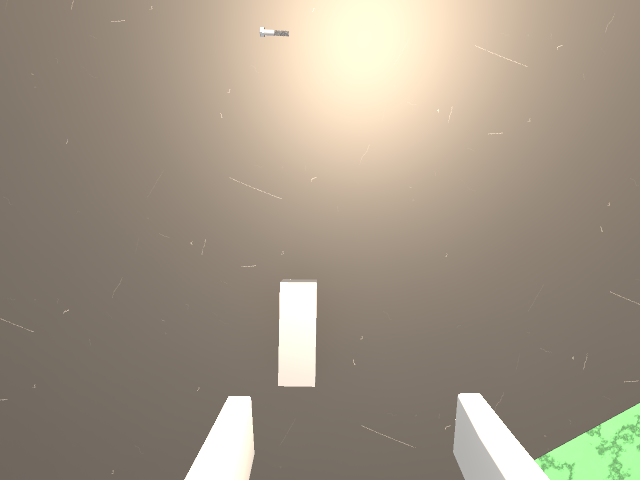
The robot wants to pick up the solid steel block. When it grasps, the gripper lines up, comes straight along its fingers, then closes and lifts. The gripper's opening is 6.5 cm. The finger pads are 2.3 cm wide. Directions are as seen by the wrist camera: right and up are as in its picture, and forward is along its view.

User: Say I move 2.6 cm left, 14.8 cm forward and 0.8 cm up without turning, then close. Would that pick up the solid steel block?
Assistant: Yes

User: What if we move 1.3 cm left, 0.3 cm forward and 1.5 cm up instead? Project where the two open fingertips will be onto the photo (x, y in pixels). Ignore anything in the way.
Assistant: [214, 377] and [411, 375]

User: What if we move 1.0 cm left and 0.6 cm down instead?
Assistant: [221, 446] and [423, 444]
